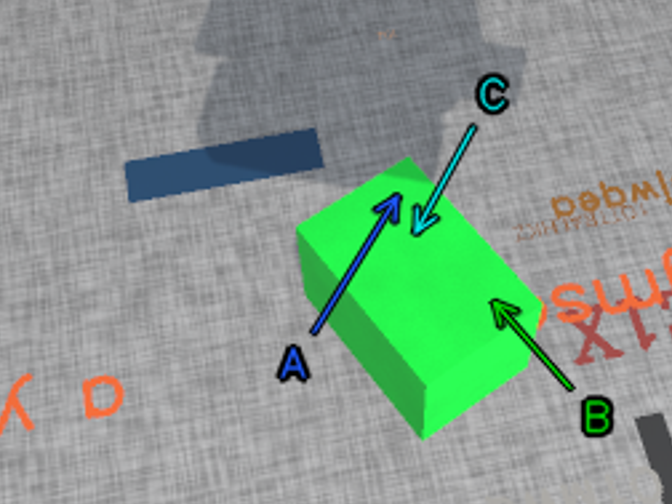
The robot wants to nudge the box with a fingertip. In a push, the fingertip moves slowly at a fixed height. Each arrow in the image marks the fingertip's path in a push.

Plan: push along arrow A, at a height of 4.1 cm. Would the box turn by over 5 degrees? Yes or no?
Yes
